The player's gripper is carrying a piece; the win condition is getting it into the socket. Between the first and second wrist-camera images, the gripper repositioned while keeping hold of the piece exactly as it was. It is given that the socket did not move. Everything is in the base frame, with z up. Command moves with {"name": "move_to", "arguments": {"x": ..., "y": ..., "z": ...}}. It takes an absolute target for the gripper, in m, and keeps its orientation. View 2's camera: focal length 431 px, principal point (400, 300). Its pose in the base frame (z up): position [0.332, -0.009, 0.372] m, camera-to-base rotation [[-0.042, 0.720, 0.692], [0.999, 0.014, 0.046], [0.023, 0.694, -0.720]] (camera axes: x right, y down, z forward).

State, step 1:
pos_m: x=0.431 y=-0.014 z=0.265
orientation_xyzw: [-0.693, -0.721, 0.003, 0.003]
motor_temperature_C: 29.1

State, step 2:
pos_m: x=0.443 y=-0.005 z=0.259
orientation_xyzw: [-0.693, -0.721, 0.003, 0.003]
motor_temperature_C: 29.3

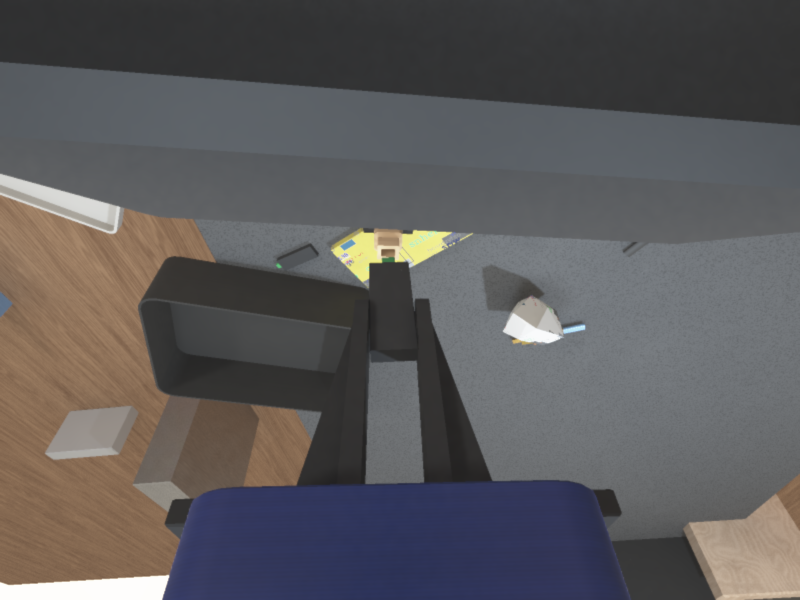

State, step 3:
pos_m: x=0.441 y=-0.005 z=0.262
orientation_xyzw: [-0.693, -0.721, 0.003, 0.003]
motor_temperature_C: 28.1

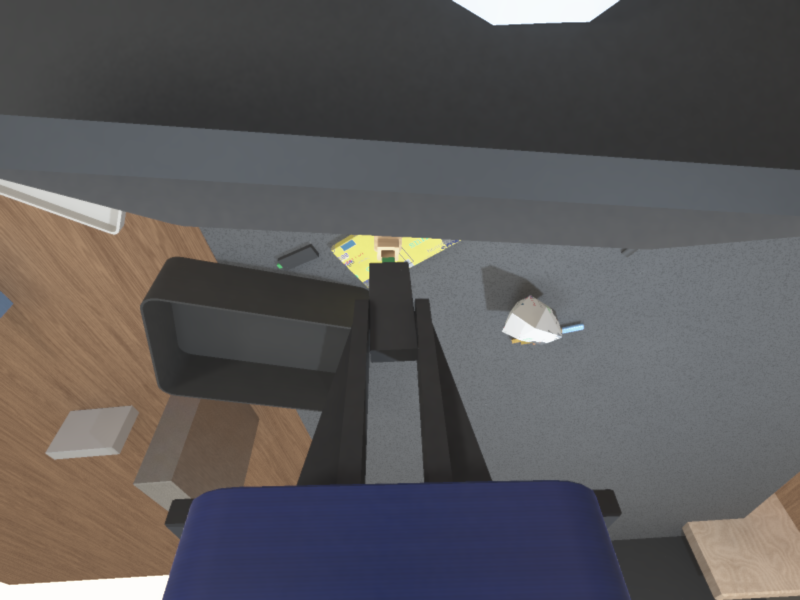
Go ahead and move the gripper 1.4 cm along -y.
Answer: {"name": "move_to", "arguments": {"x": 0.441, "y": -0.019, "z": 0.262}}

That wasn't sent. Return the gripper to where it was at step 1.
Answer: {"name": "move_to", "arguments": {"x": 0.431, "y": -0.014, "z": 0.265}}
